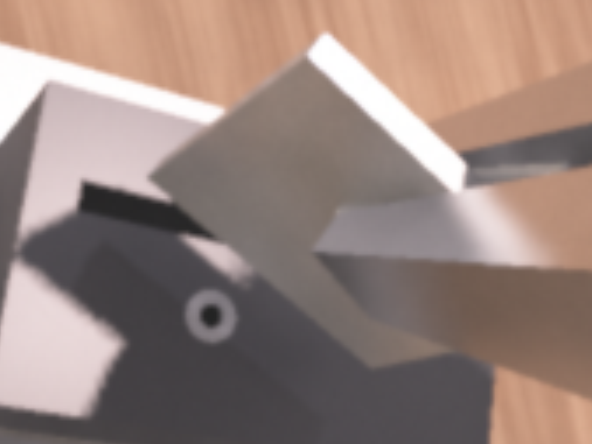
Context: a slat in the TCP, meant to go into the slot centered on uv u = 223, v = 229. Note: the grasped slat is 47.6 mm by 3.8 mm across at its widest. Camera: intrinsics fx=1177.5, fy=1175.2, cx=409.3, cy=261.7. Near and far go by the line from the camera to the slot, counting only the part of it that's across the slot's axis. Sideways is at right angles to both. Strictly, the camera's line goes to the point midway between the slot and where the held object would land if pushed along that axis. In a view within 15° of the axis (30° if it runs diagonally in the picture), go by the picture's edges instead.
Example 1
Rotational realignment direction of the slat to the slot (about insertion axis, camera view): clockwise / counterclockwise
counterclockwise
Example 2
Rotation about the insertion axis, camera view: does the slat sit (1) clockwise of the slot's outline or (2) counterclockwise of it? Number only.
1
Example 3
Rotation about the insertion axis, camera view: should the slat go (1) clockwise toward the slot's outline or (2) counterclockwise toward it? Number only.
2
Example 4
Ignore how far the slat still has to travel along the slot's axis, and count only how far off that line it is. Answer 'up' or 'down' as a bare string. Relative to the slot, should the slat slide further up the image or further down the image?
up
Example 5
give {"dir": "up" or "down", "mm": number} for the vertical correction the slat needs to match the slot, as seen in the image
{"dir": "up", "mm": 8.9}
